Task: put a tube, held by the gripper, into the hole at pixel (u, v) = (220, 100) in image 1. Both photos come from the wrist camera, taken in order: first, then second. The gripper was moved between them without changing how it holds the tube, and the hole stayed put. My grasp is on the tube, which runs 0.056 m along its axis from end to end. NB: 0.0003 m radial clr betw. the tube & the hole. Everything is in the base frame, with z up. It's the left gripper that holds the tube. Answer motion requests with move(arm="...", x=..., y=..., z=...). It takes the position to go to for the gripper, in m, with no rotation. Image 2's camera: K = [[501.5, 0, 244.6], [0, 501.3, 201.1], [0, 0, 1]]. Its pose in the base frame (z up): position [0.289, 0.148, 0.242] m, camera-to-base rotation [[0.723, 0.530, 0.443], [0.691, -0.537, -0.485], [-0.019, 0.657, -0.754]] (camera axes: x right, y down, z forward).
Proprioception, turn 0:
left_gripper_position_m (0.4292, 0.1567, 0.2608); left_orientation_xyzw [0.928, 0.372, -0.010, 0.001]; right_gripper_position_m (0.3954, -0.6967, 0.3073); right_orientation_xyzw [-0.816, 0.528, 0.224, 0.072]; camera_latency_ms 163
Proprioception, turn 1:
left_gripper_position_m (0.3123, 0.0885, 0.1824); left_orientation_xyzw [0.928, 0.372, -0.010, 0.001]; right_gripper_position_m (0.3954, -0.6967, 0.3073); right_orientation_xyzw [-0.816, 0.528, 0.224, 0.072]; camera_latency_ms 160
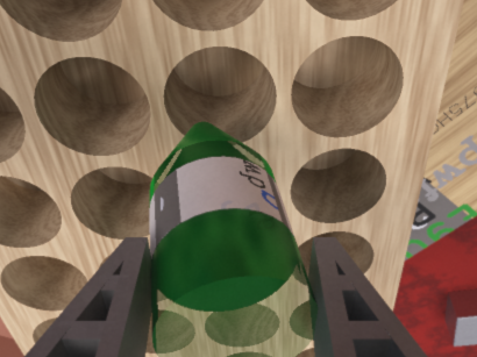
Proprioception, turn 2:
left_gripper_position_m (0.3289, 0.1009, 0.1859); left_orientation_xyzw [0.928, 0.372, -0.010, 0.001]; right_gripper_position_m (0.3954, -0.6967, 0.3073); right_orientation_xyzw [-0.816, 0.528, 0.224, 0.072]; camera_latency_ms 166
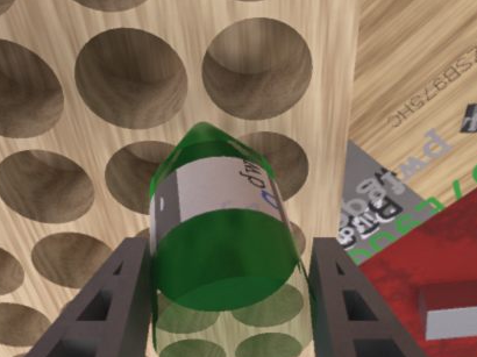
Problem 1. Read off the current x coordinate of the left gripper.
0.3289 m
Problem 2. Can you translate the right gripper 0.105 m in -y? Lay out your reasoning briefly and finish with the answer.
Now at (0.3954, -0.6967, 0.3073)
Move by (0.0000, -0.1050, 0.0000)
x: 0.3954 + 0.0000 = 0.3954
y: -0.6967 - 0.1050 = -0.8017
z: 0.3073 + 0.0000 = 0.3073
Answer: move(arm="right", x=0.3954, y=-0.8017, z=0.3073)
